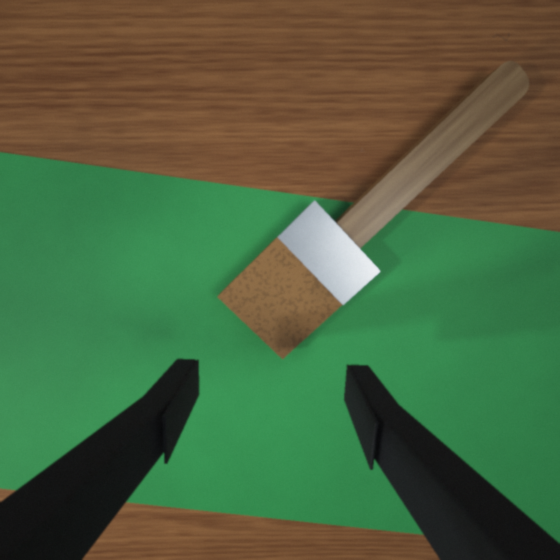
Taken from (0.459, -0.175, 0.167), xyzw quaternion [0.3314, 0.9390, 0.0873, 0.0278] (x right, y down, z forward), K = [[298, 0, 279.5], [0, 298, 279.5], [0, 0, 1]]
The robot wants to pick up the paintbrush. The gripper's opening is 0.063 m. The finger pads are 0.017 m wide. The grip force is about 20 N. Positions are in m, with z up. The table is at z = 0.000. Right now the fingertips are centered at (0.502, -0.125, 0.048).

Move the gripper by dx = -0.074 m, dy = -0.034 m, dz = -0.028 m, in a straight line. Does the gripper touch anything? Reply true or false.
false

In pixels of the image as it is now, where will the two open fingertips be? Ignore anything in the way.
(282, 206) and (413, 211)

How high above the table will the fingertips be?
0.020 m

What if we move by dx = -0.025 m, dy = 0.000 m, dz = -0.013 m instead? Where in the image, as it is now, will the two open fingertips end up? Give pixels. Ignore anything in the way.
(247, 331) and (382, 336)
